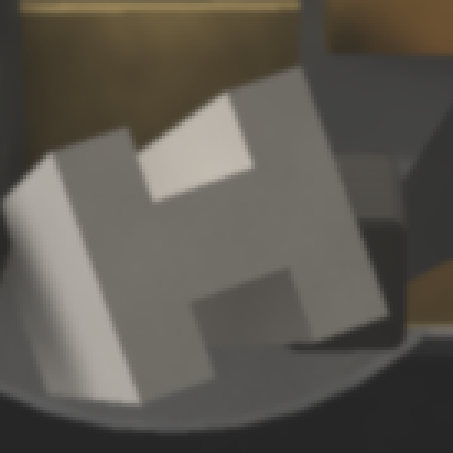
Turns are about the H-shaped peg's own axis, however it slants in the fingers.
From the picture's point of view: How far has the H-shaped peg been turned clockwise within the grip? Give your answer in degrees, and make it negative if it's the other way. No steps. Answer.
-19.1
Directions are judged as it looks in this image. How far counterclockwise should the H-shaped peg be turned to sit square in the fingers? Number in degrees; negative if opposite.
-19.1
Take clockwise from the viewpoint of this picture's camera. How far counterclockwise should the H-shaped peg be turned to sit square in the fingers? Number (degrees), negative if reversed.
-19.1
